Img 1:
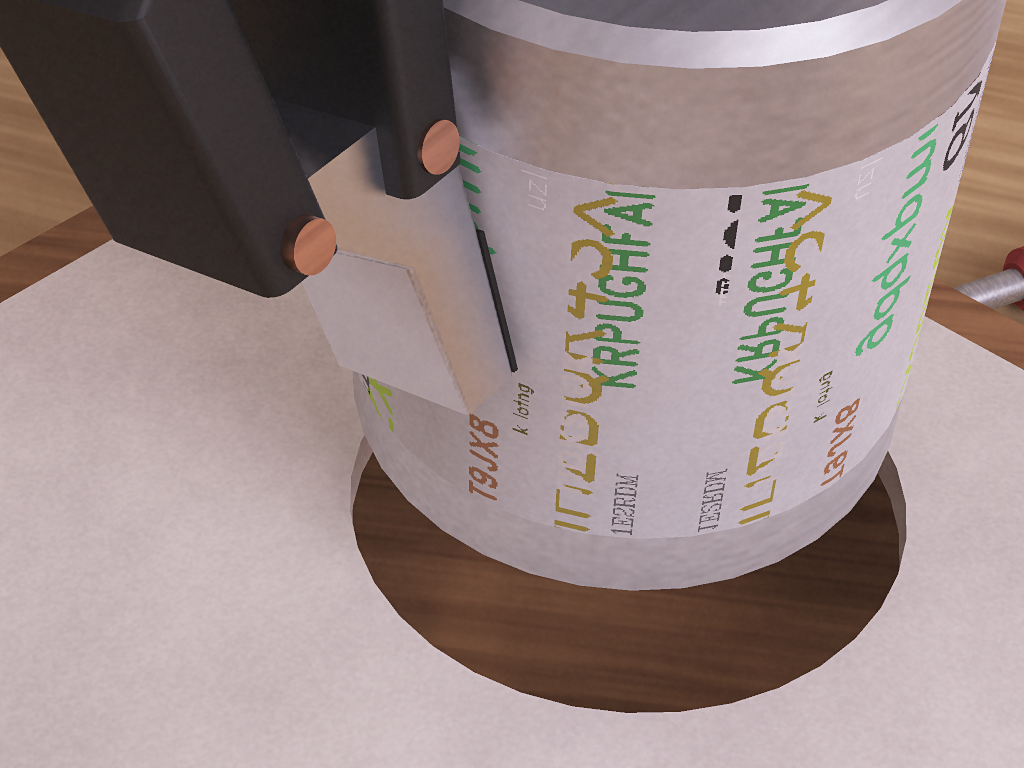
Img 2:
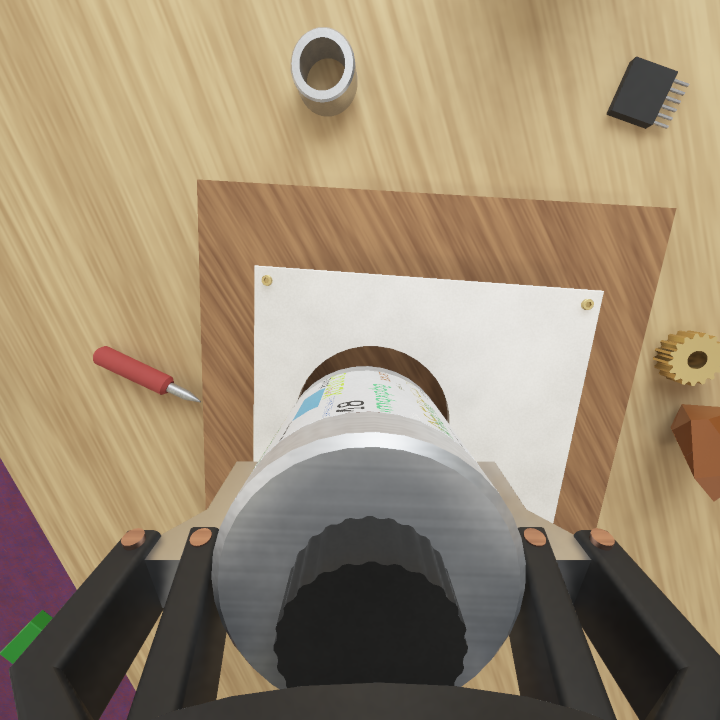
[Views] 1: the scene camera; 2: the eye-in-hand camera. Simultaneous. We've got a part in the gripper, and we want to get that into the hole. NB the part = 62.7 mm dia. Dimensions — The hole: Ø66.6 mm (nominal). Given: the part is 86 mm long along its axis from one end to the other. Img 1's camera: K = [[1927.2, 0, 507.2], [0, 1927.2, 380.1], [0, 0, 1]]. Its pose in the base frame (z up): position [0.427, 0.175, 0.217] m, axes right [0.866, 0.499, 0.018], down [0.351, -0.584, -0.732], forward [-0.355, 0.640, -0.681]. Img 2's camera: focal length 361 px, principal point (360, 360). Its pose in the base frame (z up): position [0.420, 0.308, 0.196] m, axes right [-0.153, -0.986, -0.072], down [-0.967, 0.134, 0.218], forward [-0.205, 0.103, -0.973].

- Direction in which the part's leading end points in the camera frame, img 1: [-0.02, 0.66, 0.75]

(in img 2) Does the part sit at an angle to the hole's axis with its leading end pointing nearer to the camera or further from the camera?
Further

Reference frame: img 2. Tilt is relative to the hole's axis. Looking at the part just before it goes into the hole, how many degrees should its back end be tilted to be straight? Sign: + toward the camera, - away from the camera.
-4°
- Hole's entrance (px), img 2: (371, 421)
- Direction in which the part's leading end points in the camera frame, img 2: [0.00, -0.16, 0.99]
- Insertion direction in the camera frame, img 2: [0.07, -0.22, 0.97]
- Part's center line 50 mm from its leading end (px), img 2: (366, 518)
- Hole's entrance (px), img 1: (627, 489)
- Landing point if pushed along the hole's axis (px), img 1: (616, 467)

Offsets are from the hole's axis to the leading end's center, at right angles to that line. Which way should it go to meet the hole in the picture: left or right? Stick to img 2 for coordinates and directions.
Right

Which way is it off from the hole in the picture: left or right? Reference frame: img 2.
Left
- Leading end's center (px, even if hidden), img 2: (364, 443)
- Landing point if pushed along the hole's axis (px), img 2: (366, 428)
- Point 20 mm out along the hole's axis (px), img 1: (638, 366)

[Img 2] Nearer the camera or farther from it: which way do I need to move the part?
Nearer the camera.

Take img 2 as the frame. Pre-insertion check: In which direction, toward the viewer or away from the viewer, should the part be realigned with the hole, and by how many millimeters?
Toward the viewer, 3.5 mm

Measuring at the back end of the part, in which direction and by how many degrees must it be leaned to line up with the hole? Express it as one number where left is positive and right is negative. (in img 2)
+4°
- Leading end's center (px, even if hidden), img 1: (623, 379)
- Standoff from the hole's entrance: 14.5 mm
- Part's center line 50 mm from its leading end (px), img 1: (656, 36)
